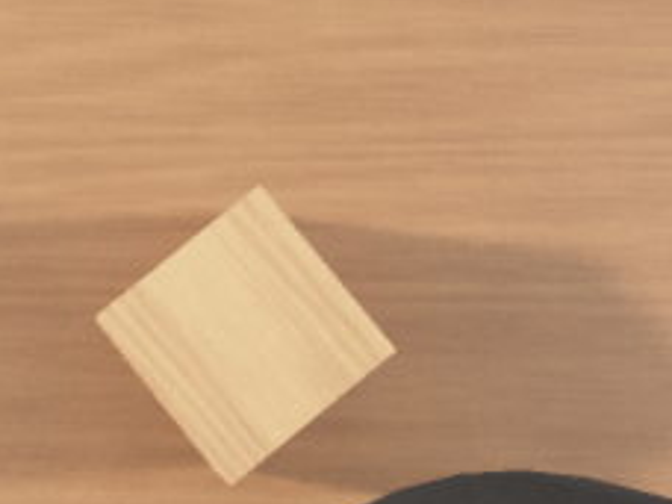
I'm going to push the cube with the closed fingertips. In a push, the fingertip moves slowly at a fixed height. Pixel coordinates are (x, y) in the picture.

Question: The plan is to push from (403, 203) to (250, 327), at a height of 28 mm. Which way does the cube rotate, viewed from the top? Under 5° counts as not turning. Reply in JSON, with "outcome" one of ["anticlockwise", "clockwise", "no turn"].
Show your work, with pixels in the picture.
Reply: In the picture, it goes mostly left.
The center of mass is at (233, 335). Projected to the push's height, it's at (241, 334).
The push's line passes through the center of mass.
Pushing left, through the center of mass, slides it with almost no turn.
Answer: {"outcome": "no turn"}
